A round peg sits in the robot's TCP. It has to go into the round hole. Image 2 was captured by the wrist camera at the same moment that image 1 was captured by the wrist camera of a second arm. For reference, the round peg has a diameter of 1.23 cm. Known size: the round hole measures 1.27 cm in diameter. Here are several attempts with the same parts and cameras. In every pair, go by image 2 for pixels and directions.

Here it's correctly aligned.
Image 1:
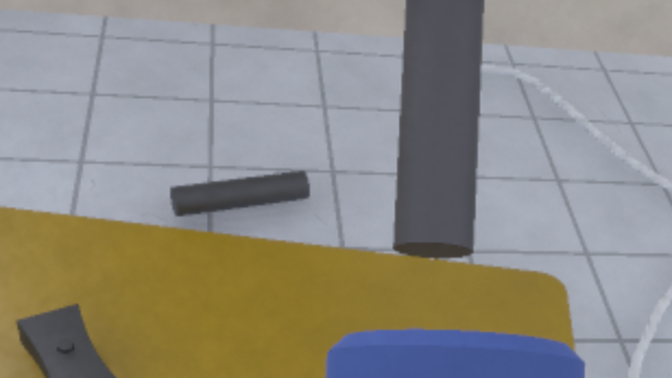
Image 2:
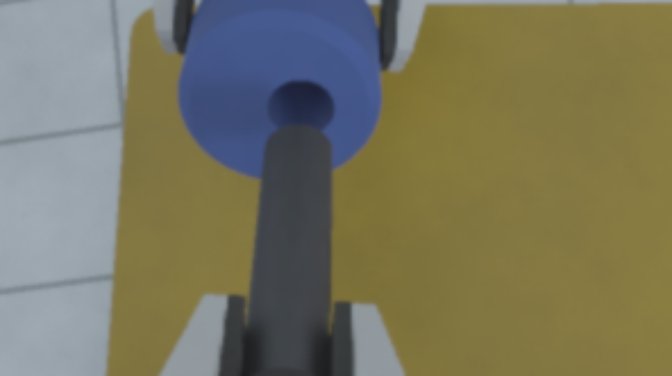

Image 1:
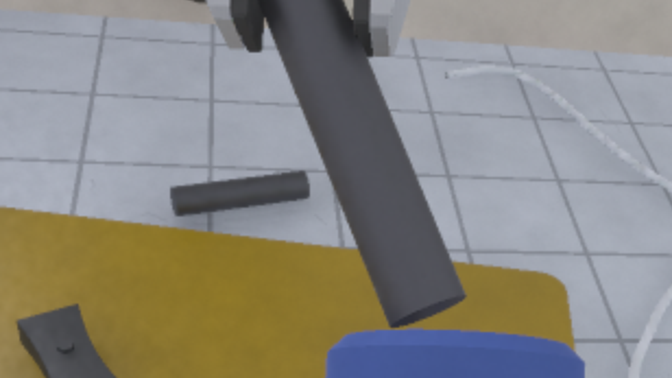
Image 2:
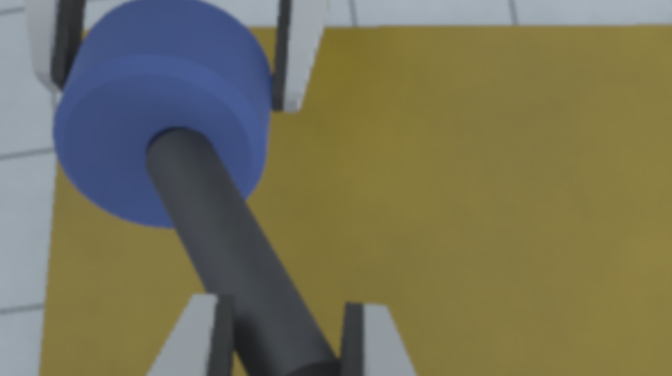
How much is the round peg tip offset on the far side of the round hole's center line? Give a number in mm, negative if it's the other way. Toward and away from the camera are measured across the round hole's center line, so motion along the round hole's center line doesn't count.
-3
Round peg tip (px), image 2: (179, 158)
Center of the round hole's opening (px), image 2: (181, 155)
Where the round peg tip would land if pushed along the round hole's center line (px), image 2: (182, 144)

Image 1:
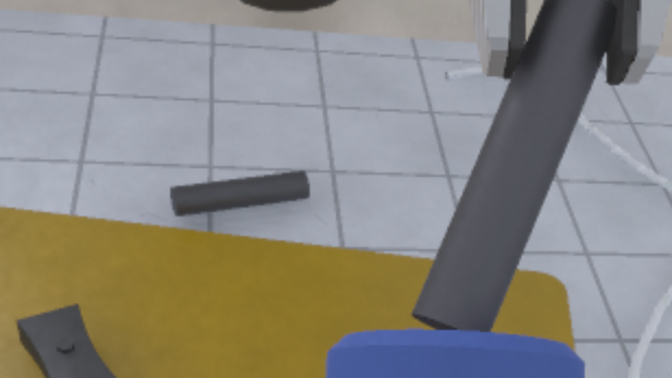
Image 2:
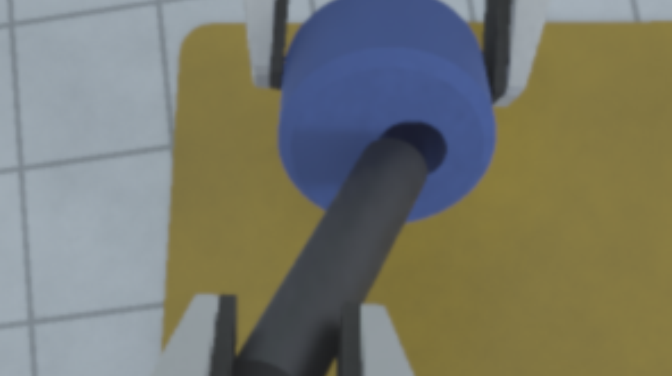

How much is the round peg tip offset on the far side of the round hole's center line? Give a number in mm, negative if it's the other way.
2
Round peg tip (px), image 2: (393, 167)
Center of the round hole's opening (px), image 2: (410, 150)
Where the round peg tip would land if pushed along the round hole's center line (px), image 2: (393, 160)

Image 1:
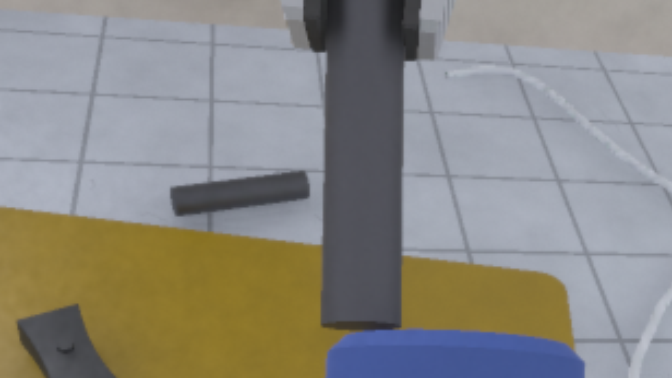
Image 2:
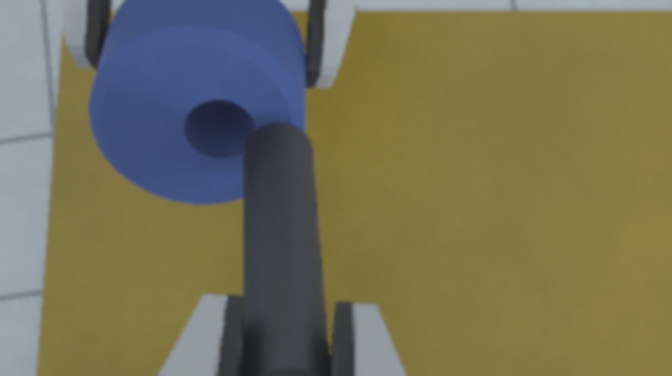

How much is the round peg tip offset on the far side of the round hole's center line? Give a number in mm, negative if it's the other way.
2
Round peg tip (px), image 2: (278, 151)
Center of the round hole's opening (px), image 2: (220, 129)
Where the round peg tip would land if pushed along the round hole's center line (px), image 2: (278, 143)

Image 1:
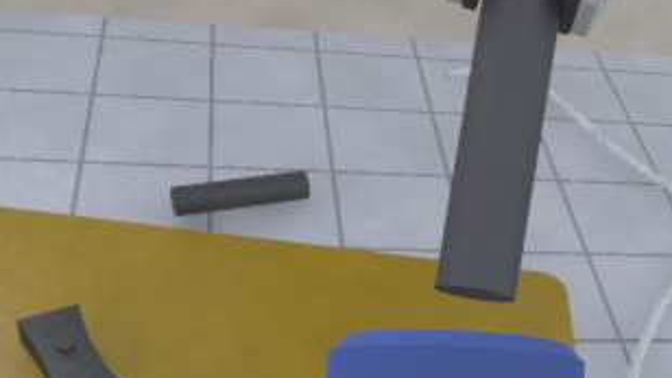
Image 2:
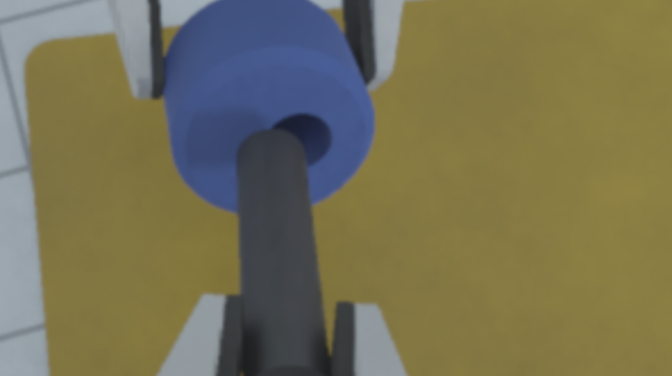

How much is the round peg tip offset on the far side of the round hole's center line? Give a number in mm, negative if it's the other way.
-4
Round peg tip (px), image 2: (270, 157)
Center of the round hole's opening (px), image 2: (298, 141)
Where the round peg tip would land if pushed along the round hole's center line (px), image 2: (264, 134)
